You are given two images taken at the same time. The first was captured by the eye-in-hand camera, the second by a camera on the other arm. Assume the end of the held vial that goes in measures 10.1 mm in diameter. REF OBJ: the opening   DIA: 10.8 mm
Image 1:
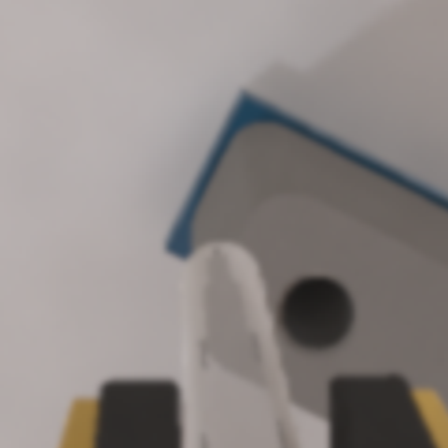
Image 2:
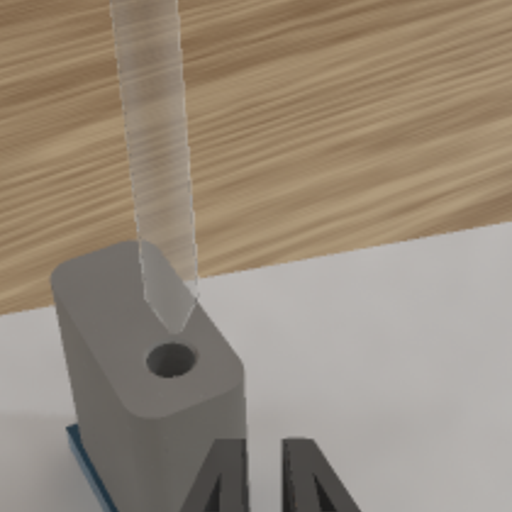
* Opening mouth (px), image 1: [318, 314]
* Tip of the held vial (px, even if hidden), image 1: [217, 263]
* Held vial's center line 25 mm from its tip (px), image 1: [226, 322]
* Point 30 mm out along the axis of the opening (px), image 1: [341, 383]
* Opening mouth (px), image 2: [170, 357]
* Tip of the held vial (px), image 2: [175, 329]
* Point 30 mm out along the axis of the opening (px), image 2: [159, 253]
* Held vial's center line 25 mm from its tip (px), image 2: [165, 226]
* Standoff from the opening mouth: 28.7 mm
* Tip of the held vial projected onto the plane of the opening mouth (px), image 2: [185, 429]
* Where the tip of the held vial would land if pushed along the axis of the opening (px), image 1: [210, 212]

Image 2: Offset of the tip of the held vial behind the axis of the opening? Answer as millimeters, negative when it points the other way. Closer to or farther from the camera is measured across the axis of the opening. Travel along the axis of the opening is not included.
-21.7

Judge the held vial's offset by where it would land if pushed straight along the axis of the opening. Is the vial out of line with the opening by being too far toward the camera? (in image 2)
Yes

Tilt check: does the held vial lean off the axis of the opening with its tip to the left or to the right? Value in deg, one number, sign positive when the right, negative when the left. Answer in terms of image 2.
0

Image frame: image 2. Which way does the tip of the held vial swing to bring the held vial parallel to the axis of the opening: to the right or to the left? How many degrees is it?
0°

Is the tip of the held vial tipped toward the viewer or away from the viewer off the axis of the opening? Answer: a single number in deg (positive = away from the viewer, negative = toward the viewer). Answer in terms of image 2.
0

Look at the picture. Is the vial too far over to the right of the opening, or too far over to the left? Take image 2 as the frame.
right

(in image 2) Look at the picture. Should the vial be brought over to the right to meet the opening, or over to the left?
left

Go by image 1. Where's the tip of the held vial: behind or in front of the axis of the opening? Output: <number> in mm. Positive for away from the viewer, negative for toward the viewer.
-18.3

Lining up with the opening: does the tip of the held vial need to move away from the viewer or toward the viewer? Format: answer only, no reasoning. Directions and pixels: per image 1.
Away

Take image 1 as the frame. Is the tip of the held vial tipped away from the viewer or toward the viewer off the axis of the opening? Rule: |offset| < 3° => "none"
none
